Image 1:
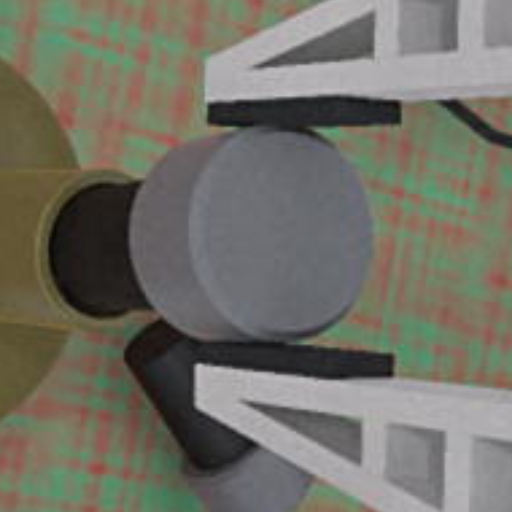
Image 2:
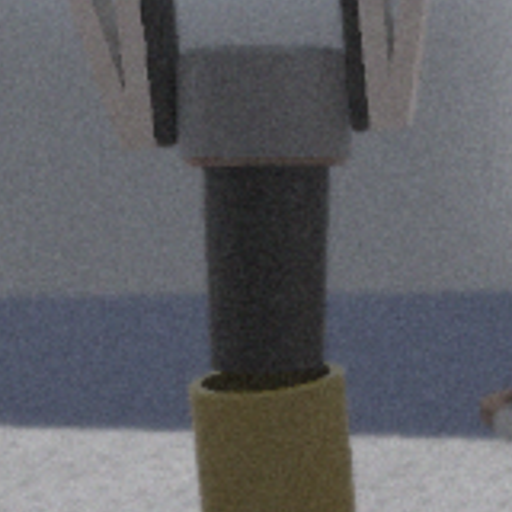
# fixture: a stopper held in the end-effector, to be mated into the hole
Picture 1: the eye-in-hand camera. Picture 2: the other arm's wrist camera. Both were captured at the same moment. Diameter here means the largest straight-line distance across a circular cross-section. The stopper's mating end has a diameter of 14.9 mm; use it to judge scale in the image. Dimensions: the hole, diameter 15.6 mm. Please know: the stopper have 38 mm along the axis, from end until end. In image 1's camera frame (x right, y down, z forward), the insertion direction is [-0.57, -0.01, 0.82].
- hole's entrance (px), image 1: [106, 250]
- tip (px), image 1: [110, 249]
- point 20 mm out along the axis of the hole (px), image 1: [212, 255]
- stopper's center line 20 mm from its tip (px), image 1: [197, 240]
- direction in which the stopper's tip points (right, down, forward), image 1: [-0.47, 0.06, 0.88]
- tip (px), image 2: [267, 366]
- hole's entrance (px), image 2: [266, 376]
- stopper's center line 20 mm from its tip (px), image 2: [266, 199]
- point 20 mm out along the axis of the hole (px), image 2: [250, 210]
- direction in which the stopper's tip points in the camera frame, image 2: [0.01, 1.00, -0.03]
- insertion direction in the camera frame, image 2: [0.08, 0.99, 0.08]
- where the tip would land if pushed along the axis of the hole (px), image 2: [268, 376]
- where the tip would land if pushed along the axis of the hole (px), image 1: [104, 248]
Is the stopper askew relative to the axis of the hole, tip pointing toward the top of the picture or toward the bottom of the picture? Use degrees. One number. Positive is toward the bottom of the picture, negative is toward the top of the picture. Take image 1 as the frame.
+3.7
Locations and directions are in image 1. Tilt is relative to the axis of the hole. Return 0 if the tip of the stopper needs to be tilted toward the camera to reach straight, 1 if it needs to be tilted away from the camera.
0
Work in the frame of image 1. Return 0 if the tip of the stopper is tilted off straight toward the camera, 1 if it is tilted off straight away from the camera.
1
